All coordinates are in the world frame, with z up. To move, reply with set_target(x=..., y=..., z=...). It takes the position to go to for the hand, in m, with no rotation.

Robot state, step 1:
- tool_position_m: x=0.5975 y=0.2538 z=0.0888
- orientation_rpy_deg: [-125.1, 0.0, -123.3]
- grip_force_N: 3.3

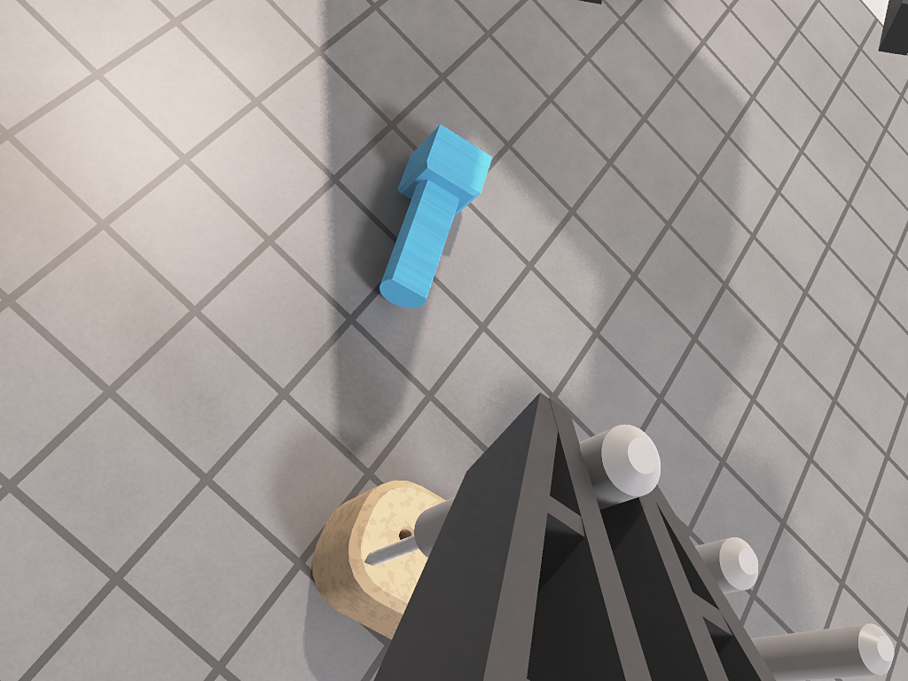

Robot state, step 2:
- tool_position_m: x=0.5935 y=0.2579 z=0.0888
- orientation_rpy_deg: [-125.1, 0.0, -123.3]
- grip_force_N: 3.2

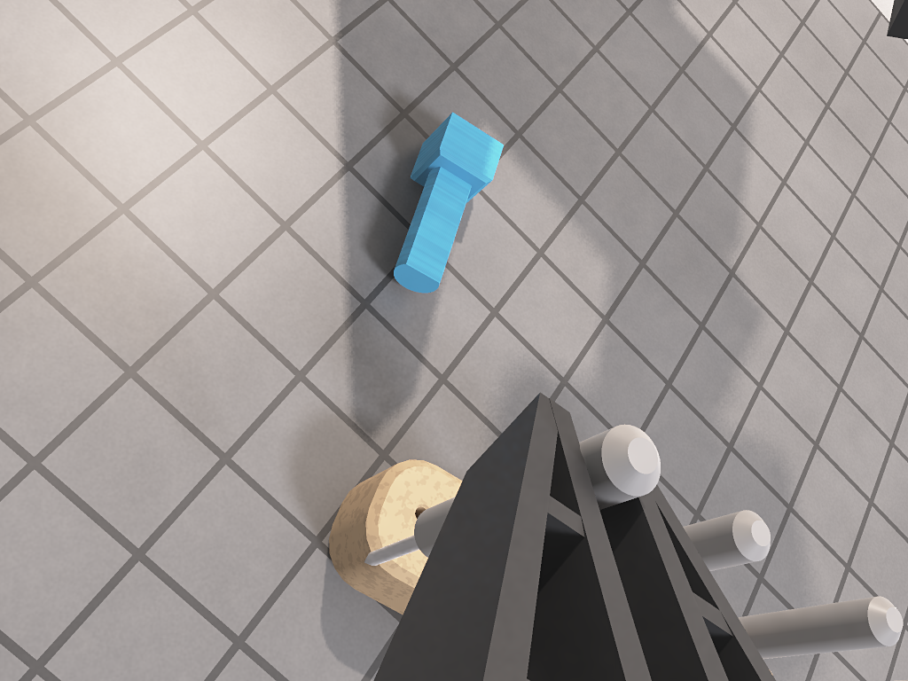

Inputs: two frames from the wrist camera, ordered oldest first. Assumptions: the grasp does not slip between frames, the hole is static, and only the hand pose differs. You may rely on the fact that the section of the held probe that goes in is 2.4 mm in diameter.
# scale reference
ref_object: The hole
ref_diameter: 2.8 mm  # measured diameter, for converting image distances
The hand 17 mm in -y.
set_target(x=0.5935, y=0.2409, z=0.0888)
